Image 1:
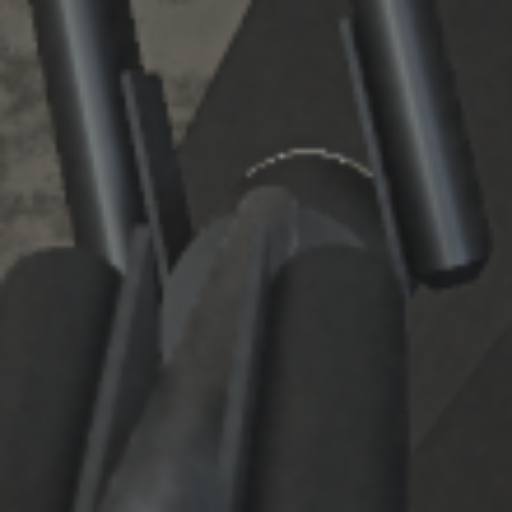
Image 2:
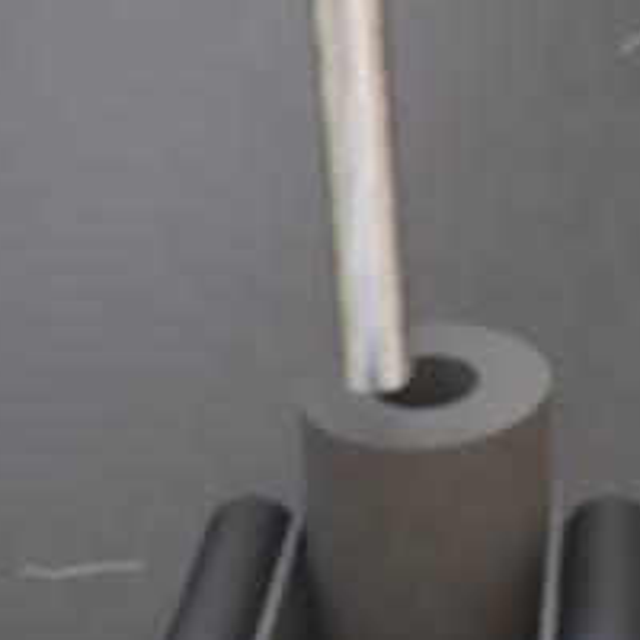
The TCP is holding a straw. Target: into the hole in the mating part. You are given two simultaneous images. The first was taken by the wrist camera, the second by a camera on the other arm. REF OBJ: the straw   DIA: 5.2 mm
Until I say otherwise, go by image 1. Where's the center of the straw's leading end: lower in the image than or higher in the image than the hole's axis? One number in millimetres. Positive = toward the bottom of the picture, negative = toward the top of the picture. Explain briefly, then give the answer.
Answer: Tip at [269, 218], hole at [275, 324]
Gap along the axis ≈ 5.6 mm
Pushed straight in, it lands at [275, 207]
Its miss has a component of 117.2 px toward the top of the picture
Scale that way ≈ 12.58 px/mm
Offset = 117.2 / 12.58 = 9.3 mm
=> -9.3

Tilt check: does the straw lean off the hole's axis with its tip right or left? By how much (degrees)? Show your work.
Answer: Tip at [269, 218]
50 mm back along its center line: [216, 359]
If it were straight, that would be at [188, 354]
The difference has a component of 27.9 px right
At about 16.69 px/mm, that's 27.9 / 16.69 = 1.7 mm
Its rear end leans asin(1.7 / 50) = 2° that way, so its tip points left
=> left, 2°

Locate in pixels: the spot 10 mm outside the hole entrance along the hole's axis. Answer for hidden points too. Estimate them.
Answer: [263, 351]

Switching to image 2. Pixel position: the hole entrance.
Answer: [425, 381]

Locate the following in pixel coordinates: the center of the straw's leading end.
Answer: [376, 374]

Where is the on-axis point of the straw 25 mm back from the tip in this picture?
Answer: [350, 35]

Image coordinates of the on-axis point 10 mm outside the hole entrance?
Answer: [420, 262]

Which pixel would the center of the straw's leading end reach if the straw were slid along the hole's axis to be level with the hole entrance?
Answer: [379, 444]
